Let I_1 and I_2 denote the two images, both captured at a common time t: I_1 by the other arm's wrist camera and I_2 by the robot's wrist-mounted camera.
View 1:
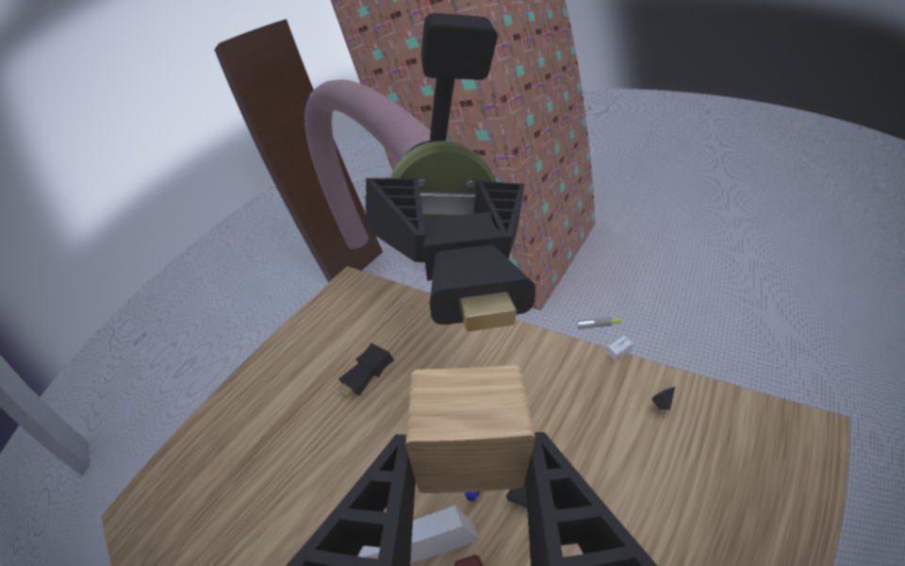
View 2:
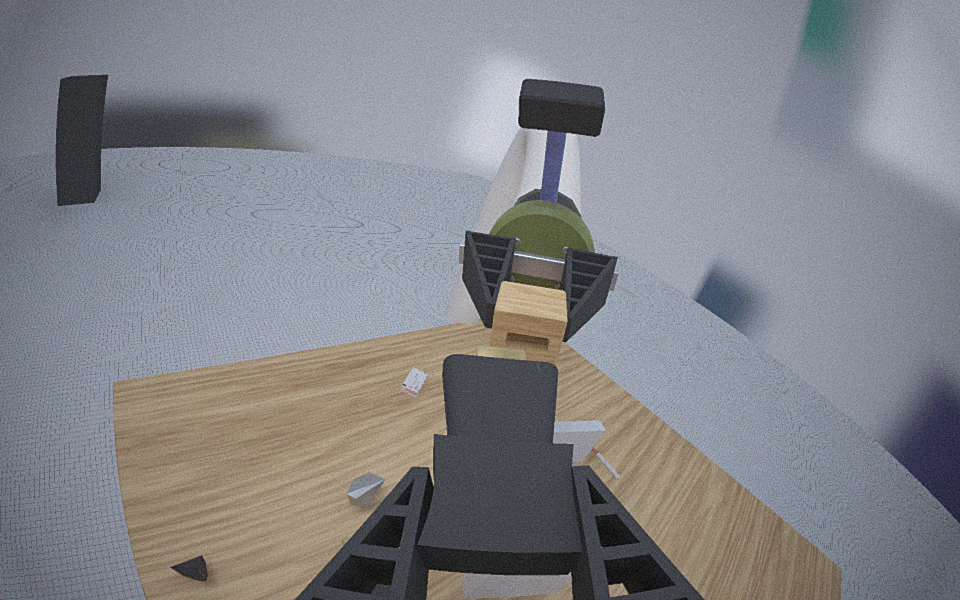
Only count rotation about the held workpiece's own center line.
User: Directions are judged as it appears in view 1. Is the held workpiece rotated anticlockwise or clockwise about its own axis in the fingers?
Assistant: anticlockwise

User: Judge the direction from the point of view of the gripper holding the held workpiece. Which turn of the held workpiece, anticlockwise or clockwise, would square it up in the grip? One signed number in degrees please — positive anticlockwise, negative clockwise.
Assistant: 8

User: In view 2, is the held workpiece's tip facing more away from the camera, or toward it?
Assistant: away

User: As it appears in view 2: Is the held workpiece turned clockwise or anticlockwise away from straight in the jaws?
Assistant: clockwise

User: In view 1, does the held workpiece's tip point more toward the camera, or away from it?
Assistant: toward
